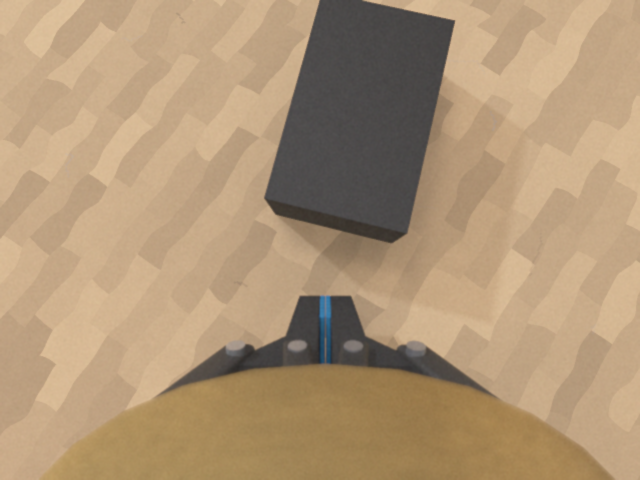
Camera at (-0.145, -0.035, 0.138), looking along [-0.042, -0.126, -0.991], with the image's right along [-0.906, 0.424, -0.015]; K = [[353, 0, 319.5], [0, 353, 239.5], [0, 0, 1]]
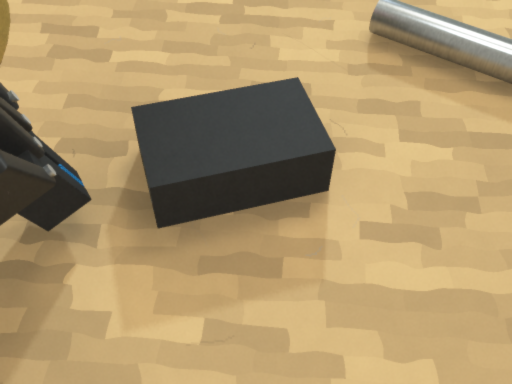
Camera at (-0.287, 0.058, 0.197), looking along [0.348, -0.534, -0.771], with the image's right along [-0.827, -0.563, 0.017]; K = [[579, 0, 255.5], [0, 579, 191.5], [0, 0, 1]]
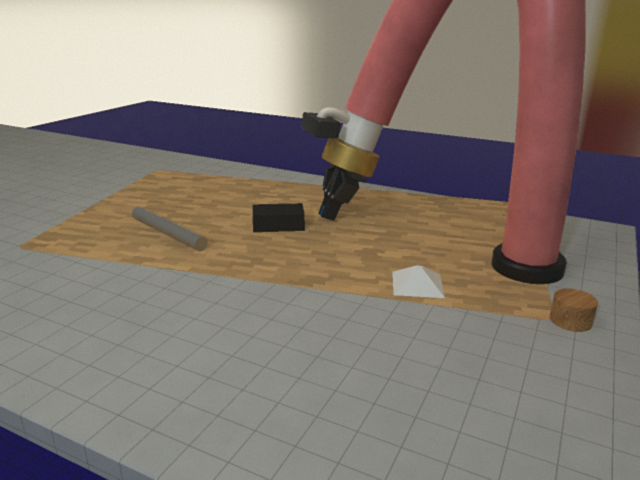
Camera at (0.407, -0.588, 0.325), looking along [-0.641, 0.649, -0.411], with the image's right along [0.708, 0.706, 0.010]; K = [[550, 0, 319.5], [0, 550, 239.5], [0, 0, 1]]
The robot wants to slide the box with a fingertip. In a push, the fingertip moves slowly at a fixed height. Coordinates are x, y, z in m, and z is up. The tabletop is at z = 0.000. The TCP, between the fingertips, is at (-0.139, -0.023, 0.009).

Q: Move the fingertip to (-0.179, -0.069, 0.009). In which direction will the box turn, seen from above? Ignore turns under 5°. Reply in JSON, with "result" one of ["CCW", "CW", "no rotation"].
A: {"result": "CCW"}

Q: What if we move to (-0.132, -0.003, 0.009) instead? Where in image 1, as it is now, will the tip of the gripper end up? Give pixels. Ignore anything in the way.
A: (330, 384)
